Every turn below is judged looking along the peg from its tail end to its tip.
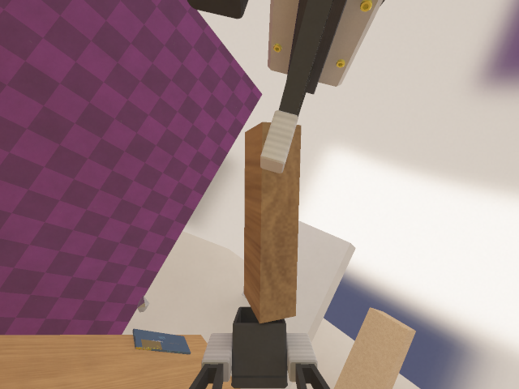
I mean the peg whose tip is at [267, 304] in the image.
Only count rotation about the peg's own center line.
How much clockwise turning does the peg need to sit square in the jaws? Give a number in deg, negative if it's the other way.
19

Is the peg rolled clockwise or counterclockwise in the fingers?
counterclockwise
